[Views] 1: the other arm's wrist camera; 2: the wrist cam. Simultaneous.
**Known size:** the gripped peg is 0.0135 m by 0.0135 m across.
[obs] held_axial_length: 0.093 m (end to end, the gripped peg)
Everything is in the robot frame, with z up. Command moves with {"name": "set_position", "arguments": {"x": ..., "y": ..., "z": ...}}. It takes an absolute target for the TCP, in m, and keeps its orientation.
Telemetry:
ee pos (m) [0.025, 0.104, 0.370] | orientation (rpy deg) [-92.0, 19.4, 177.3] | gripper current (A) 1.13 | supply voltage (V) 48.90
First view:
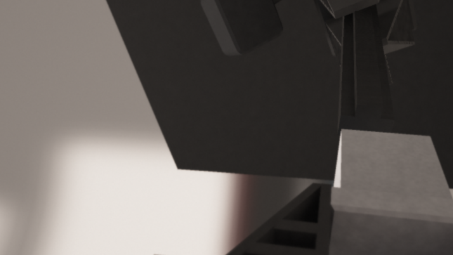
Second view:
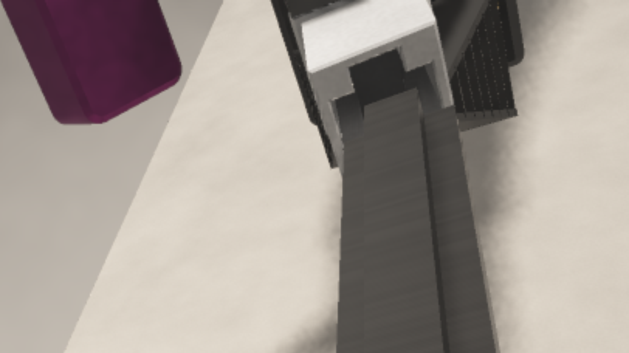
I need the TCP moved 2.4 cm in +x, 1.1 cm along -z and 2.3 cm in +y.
{"name": "set_position", "arguments": {"x": 0.049, "y": 0.127, "z": 0.359}}

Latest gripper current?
1.13 A
